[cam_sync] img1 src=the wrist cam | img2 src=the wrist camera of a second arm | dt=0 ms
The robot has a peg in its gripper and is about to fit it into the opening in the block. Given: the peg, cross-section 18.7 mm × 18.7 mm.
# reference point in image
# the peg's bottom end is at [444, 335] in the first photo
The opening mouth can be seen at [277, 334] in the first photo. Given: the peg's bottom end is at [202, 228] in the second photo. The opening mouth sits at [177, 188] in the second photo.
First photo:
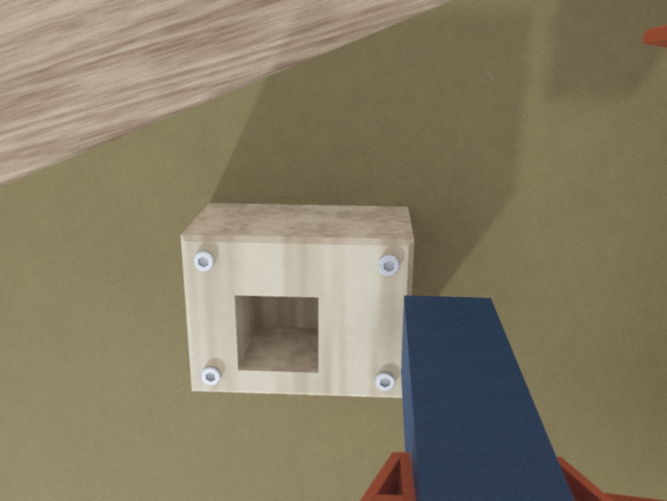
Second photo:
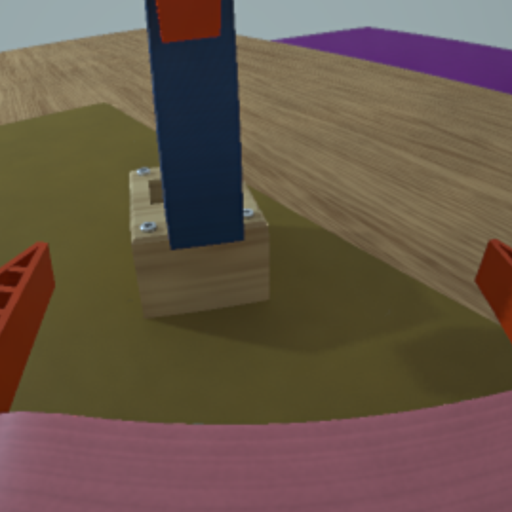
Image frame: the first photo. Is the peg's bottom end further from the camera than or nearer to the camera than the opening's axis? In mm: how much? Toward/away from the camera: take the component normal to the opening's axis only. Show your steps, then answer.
The first photo: tip at [444, 335], opening at [277, 334]
The second photo: tip at [202, 228], opening at [177, 188]
Let g be the gap along the axis, d the offset away from the first photo's camera, and s the offset to the right in the first photo
s ≈ 38.1 mm
In the first photo it looks -10.4 mm out along the axis: 0.45 g + 0.86 d - 0.24 s = -10.4
In the second photo it looks -11.4 mm out along the axis: 0.9 g - 0.01 d - 0.43 s = -11.4
Solving: g = 5.5 mm, d = -4.3 mm
So: 4.3 mm nearer
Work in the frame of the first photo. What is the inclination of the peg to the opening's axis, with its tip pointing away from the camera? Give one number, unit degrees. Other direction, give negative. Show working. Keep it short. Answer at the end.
If it were straight, the peg would be seen about 26° from end-on
It's seen about 25° from end-on
Its back end leans 26 - 25 = 1° nearer to the camera, so its tip points further from the camera
So: 1
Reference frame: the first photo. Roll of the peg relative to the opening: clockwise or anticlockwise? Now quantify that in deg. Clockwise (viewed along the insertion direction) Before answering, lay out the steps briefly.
Across its tip, its midline runs from [402, 334] to [487, 337]
Matched to the opening, that would run from [402, 334] to [487, 337]
So it's rolled about 0°
So: 0 degrees
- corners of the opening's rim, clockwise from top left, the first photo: [234, 295], [318, 297], [318, 372], [237, 370]
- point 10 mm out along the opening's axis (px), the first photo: [271, 354]
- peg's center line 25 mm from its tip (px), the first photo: [456, 392]
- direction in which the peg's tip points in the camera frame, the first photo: [0.07, -0.30, 0.95]
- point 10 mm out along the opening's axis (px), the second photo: [174, 161]
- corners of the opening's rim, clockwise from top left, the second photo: [147, 180], [201, 173], [209, 197], [150, 204]
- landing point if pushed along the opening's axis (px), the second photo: [204, 245]
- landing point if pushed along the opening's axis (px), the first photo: [442, 325]
